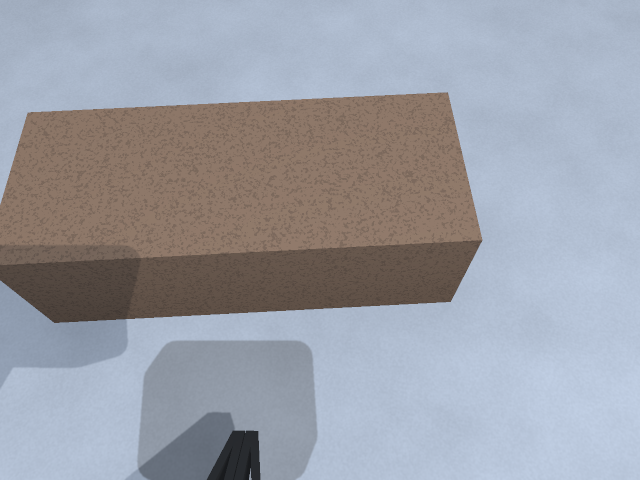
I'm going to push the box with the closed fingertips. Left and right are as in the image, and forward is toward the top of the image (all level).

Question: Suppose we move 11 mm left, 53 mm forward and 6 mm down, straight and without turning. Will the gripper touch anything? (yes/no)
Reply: yes
